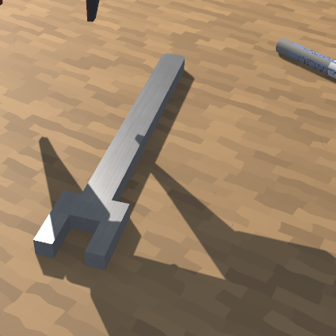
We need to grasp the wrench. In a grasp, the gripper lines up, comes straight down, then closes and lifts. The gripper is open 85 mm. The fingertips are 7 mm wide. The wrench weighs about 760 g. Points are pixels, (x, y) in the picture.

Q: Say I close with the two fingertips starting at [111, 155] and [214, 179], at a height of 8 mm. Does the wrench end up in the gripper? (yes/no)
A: no
